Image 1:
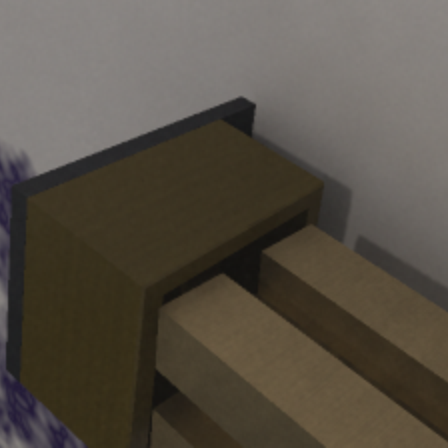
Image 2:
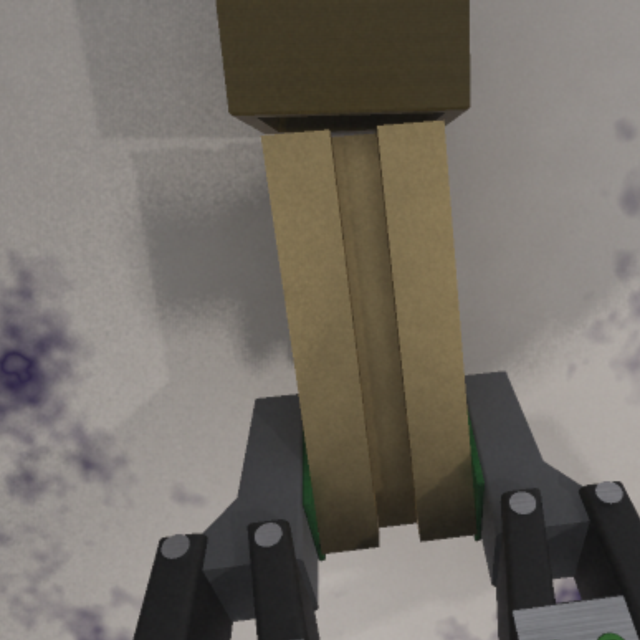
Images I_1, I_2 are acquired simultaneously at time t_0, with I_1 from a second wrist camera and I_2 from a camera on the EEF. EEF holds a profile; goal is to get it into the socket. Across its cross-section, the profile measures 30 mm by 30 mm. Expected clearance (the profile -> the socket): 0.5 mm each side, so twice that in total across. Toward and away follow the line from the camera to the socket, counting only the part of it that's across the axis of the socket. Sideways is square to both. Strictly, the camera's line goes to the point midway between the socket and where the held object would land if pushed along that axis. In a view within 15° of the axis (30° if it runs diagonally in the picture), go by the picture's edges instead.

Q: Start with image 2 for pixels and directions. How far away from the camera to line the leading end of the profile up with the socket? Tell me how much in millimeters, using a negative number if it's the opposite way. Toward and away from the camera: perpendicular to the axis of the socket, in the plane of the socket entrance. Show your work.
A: Image 2: tip at [354, 140], socket at [353, 123]
Image 1: tip at [235, 336], socket at [233, 320]
Let g be the gap along the axis, d the offset away from image 2's camera, and s the offset to the right in image 2
s ≈ 0.1 mm
In image 2 it looks 2.8 mm out along the axis: 1.0 g + 0.09 d = 2.8
In image 1 it looks 1.7 mm across the axis (down is positive): -0.79 d - 0.62 s = 1.7
Solving: g = 3.0 mm, d = -2.2 mm
So: 2.2

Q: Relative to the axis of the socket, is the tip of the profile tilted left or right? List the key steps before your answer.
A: Tip at [354, 140]
50 mm back along its center line: [383, 399]
If it were straight, that would be at [371, 396]
The difference has a component of 12.4 px right
At about 4.85 px/mm, that's 12.4 / 4.85 = 2.6 mm
Its back end leans asin(2.6 / 50) = 3° that way, so its tip points left
So: left

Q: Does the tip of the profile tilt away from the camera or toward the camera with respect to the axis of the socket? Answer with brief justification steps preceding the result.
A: If it were straight, the profile would be seen about 86° from end-on
It's seen about 83° from end-on
Its back end leans 86 - 83 = 3° toward the camera, so its tip points away from the camera
So: away

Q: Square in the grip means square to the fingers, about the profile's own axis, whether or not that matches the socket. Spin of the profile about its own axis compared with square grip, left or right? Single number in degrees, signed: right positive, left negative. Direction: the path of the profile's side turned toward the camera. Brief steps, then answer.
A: Across its tip, its midline runs from [273, 147] to [434, 133]
Square in the fingers, that would run from [273, 147] to [434, 133]
So it's rolled about 0°
So: 0
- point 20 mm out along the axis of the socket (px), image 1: [319, 385]
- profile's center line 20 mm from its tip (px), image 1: [319, 403]
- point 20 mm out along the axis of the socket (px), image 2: [360, 233]
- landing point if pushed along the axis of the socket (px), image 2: [353, 122]
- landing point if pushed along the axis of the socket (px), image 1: [222, 327]
